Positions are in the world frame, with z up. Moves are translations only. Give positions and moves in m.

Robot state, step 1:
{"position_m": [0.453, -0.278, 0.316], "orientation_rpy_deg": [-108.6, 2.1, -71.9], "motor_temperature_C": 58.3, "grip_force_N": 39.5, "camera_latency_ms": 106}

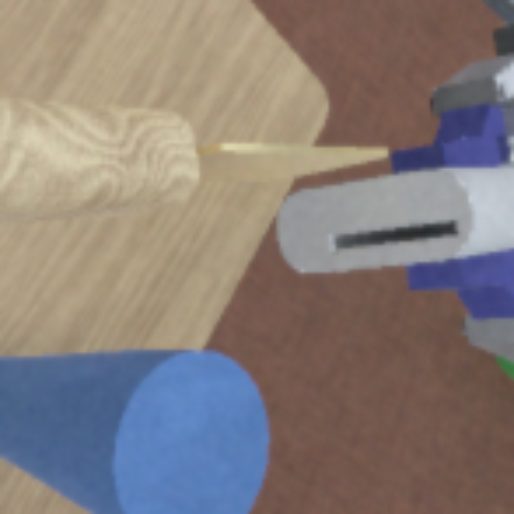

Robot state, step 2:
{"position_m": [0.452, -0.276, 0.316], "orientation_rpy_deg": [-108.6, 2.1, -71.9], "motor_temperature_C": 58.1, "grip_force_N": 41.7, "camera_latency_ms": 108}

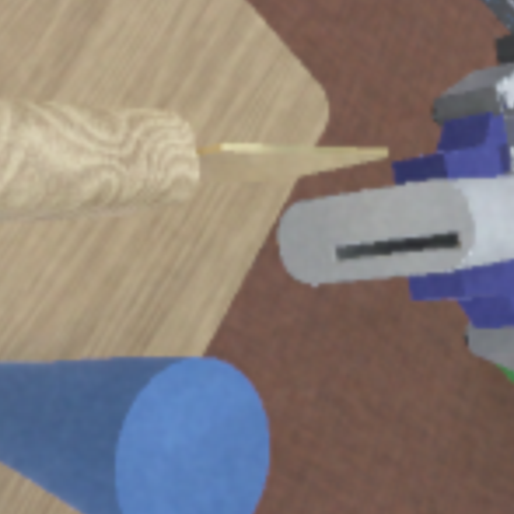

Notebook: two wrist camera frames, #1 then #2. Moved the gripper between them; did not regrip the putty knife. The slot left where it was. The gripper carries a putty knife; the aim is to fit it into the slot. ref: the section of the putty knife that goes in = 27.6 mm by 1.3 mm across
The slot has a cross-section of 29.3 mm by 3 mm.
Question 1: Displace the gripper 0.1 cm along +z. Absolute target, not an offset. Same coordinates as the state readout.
[0.452, -0.276, 0.317]

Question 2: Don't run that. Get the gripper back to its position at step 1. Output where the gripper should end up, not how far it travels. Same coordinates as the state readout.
[0.453, -0.278, 0.316]
